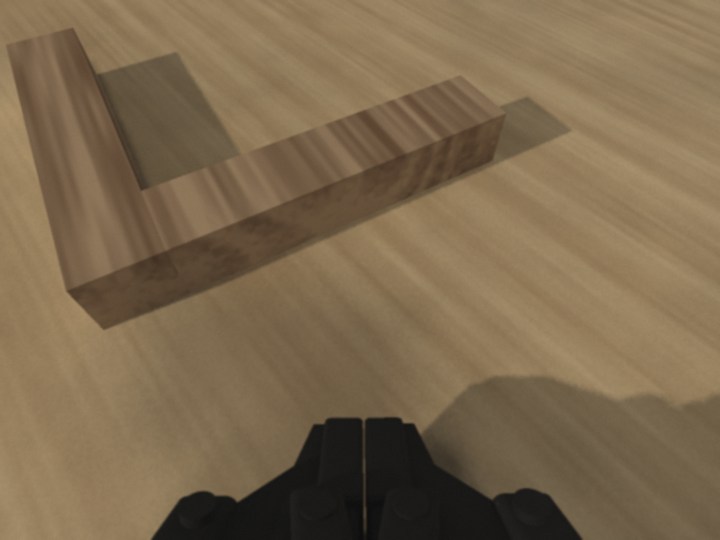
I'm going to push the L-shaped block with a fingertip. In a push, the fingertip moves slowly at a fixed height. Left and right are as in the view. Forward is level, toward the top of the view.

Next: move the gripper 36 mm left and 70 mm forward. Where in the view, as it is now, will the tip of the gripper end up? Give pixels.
(224, 182)

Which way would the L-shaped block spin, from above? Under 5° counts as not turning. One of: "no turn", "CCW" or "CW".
no turn

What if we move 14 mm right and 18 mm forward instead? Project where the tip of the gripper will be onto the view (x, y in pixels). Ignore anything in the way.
(433, 371)

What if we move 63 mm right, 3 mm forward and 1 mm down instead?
(717, 448)

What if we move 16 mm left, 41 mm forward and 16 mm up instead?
(283, 228)
